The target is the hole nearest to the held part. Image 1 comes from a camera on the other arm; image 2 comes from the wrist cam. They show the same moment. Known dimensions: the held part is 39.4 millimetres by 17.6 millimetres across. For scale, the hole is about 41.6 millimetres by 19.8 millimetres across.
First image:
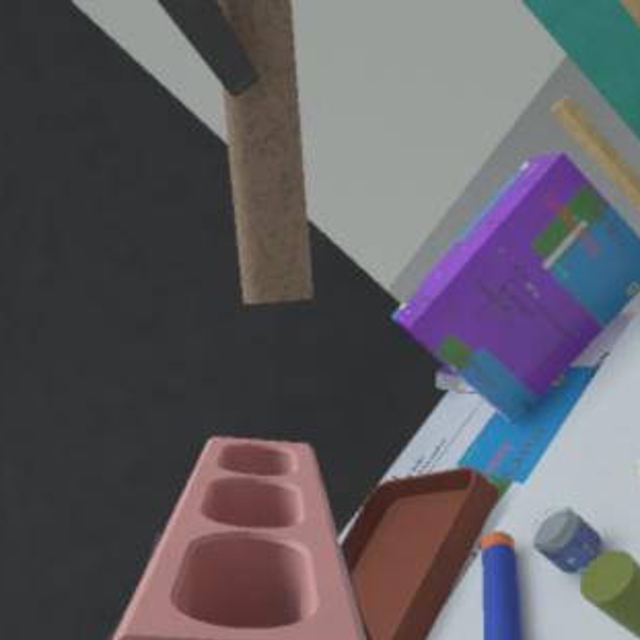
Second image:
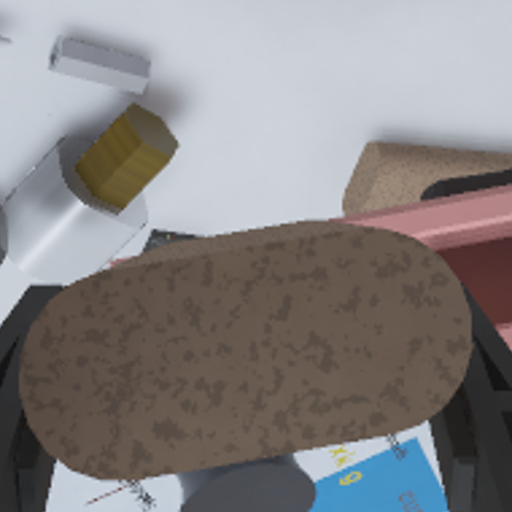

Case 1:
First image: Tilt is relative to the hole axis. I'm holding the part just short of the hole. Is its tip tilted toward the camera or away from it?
Away from the camera.
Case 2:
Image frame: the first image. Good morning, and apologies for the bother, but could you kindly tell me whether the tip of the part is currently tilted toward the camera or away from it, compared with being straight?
Away
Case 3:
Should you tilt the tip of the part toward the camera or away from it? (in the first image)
toward
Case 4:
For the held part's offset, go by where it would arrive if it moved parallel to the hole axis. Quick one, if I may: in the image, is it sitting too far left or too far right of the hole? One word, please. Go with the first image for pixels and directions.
right
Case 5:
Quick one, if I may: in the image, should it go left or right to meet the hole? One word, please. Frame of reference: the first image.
left
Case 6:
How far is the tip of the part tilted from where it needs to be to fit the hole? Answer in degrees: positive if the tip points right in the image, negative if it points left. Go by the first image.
+9.3°
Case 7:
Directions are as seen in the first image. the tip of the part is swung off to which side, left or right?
right
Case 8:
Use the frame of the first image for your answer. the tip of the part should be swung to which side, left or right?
left
